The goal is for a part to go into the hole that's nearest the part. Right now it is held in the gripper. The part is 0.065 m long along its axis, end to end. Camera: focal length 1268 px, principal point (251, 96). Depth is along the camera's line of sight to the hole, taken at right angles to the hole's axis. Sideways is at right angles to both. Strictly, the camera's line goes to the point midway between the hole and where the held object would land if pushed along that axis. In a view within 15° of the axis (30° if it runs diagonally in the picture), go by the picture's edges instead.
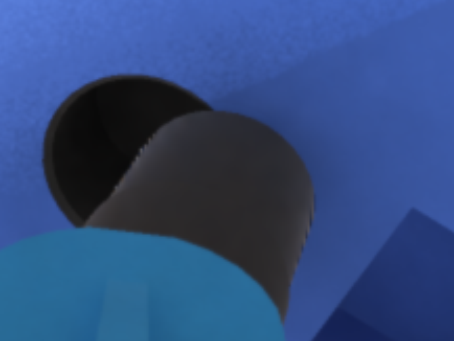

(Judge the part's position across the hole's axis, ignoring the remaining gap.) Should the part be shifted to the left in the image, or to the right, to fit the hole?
It should be shifted to the left.
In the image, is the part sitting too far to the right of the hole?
Yes
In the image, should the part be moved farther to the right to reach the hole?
No
